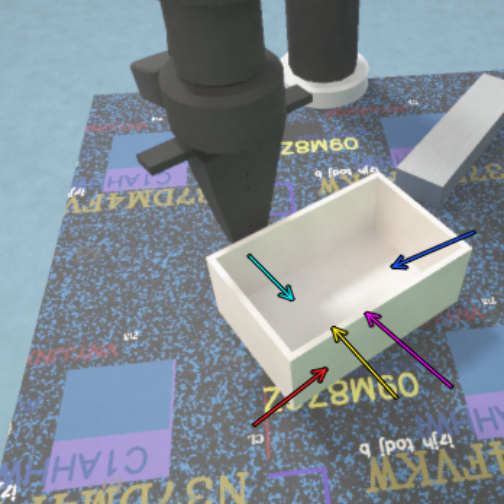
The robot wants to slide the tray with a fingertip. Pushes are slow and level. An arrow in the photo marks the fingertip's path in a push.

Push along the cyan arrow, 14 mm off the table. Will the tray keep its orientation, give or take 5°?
No
